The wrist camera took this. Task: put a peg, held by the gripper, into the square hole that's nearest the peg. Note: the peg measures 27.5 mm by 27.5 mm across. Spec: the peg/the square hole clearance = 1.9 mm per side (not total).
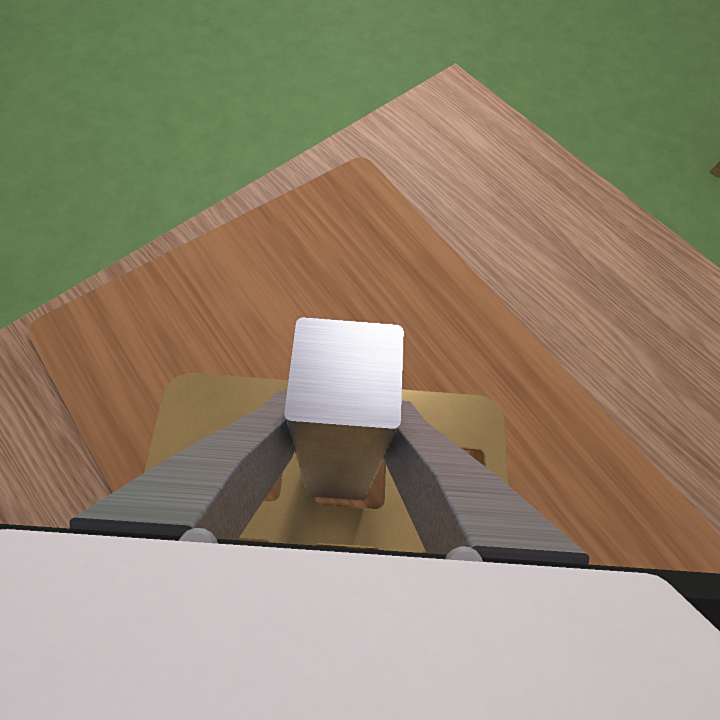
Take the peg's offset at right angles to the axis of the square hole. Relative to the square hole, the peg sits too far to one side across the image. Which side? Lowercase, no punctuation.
left

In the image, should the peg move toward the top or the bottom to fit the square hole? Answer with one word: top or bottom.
bottom

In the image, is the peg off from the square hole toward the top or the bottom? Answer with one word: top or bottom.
top
